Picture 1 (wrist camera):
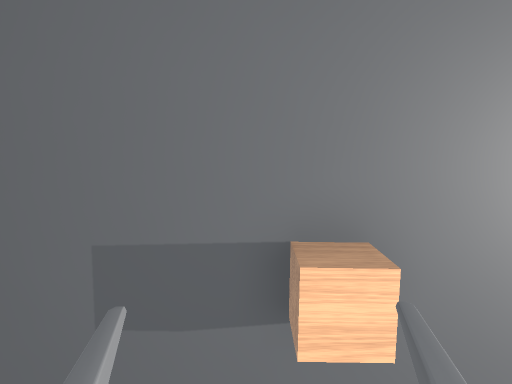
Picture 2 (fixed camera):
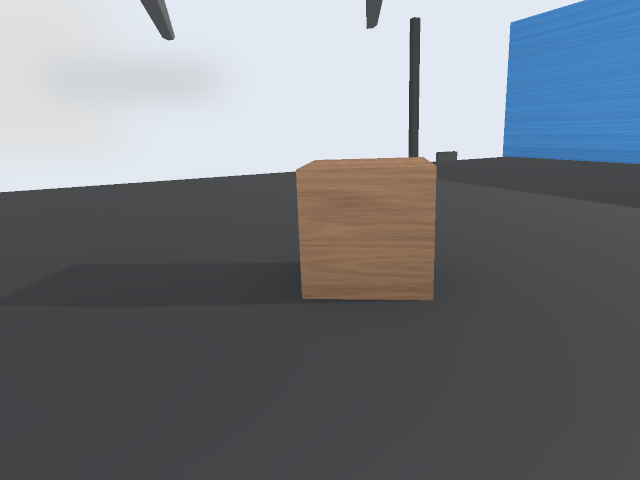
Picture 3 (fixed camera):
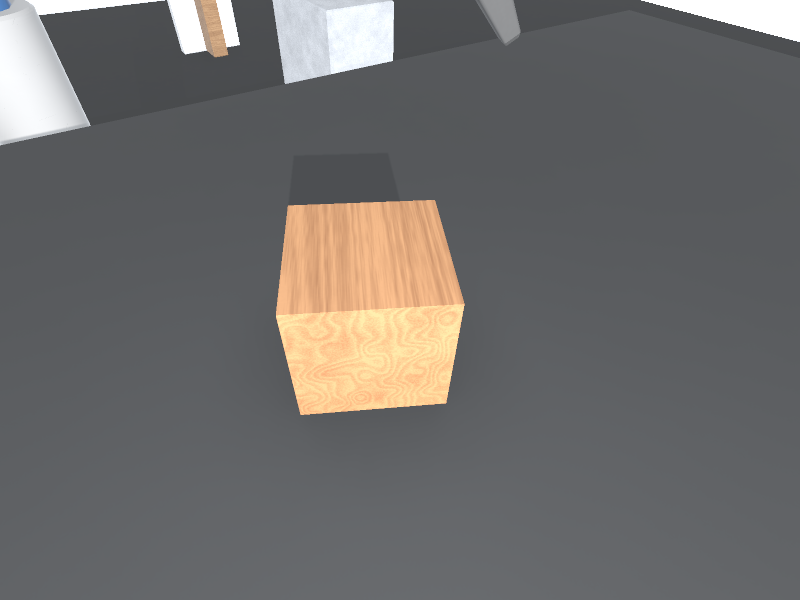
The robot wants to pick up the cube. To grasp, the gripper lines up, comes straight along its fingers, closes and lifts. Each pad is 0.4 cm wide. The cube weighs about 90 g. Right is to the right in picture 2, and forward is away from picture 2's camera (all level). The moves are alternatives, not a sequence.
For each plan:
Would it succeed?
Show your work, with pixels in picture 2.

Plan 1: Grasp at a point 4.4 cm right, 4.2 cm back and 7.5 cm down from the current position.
Open fingertips: (262, 197) and (482, 193)
Their height above the table: 3.9 cm
Way in: clear.
The fingers overlap it by 1.9 cm from their tips.
Width at the pads: 5.2 cm
Once gripped, the pads press on it head-on.
Weight: about 90 g
Center of mass: (367, 222)
The pads can hold that.
Answer: Yes

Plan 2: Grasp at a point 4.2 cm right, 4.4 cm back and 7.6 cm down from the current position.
Open fingertips: (257, 201) and (478, 196)
Their height above the table: 3.8 cm
Way in: clear.
The fingers overlap it by 2.0 cm from their tips.
Width at the pads: 5.3 cm
Once gripped, the pads press on it head-on.
Weight: about 90 g
Center of mass: (367, 222)
The pads can hold that.
Answer: Yes

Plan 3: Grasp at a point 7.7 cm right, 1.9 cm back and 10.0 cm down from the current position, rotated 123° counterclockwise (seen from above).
Open fingertips: (376, 221) and (510, 257)
Their height above the table: 1.4 cm
Way in: clear.
Between the pads: nothing. They close 0.1 cm short of it.
Answer: No

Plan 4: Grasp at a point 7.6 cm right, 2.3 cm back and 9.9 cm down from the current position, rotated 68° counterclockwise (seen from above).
Open fingertips: (399, 262) and (451, 218)
Their height above the table: 1.5 cm
Way in: a finger hits the cube at (411, 241).
Answer: No

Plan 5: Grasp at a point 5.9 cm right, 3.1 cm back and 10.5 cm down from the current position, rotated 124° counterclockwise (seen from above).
Open fingertips: (346, 235) and (476, 281)
Their height above the table: 0.9 cm
Way in: clear.
The fingers overlap it by 3.7 cm from their tips.
They meet a corner or a slope.
That's too steep for friction to hold.
Answer: No

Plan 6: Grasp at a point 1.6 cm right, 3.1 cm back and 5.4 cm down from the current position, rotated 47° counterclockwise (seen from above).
Open fingertips: (209, 153) and (375, 142)
Their height above the table: 6.0 cm
Way in: clear.
Between the pads: nothing. They close 0.7 cm short of it.
Answer: No
